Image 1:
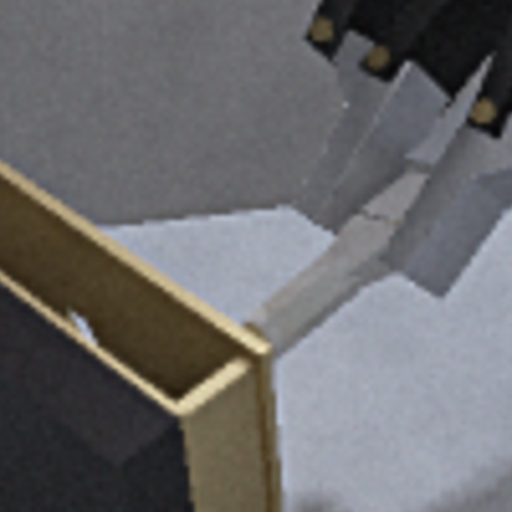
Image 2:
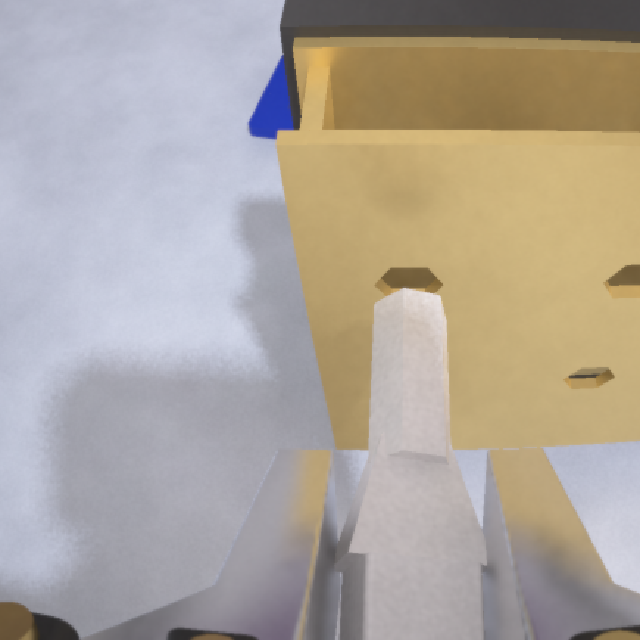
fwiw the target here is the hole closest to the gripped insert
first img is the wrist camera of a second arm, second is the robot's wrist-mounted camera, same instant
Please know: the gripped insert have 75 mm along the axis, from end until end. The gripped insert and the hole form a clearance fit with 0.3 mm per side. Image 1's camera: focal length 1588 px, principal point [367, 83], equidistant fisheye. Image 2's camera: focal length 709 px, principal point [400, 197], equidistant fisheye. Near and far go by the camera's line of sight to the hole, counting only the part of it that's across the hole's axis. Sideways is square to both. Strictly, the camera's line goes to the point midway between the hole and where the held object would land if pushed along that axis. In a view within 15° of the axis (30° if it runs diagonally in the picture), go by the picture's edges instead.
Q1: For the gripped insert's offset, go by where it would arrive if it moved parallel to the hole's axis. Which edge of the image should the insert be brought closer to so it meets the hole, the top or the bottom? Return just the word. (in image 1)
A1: bottom
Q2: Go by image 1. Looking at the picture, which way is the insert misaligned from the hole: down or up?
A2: Up
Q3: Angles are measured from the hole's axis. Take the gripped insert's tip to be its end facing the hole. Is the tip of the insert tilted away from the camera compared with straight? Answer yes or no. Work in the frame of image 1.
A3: yes
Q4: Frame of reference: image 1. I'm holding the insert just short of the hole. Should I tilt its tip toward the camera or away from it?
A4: Toward the camera.
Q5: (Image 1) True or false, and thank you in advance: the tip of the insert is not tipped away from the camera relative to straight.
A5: False
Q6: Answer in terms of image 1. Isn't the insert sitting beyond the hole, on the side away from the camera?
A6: No
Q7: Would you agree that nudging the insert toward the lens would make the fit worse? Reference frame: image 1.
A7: Yes
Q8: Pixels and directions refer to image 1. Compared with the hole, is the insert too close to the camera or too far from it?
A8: Too close
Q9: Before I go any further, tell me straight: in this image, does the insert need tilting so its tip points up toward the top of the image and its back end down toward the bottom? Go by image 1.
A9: Yes
